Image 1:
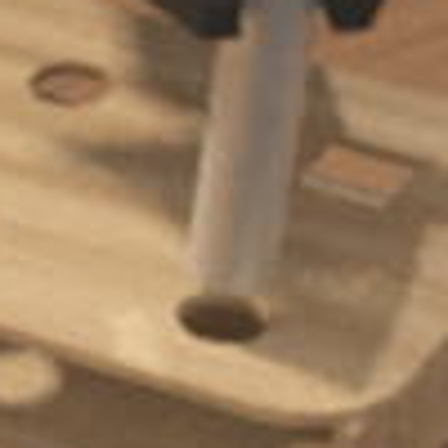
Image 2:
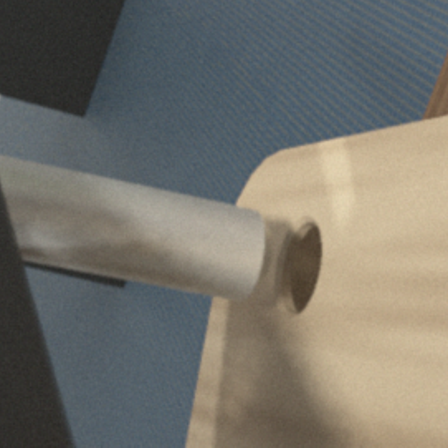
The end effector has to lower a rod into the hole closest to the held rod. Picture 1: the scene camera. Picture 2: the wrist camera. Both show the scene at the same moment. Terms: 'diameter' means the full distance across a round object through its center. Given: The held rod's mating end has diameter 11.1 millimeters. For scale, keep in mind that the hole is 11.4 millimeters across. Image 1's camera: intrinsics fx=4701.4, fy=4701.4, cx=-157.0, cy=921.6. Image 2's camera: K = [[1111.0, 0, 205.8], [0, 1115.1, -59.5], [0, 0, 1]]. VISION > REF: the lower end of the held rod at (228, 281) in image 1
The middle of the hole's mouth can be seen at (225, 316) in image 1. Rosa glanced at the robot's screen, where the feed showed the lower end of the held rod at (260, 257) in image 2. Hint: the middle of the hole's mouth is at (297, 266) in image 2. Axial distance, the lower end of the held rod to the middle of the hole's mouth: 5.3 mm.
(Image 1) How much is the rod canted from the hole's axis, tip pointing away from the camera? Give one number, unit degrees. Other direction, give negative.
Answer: 0

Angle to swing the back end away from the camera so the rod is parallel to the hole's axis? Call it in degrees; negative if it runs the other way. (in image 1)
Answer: 0

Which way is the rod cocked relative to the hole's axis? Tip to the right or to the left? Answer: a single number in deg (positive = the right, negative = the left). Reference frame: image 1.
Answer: -4

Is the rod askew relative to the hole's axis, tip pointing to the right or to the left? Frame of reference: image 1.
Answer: left
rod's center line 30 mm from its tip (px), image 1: (261, 76)
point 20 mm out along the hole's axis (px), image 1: (235, 182)
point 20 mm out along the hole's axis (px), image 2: (151, 231)
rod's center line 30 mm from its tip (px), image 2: (26, 210)
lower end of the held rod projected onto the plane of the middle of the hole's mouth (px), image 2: (297, 266)
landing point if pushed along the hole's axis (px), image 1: (225, 316)

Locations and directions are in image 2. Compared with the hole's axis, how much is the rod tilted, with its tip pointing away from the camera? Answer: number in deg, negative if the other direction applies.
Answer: -4

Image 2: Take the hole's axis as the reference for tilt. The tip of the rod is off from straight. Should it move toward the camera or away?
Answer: away
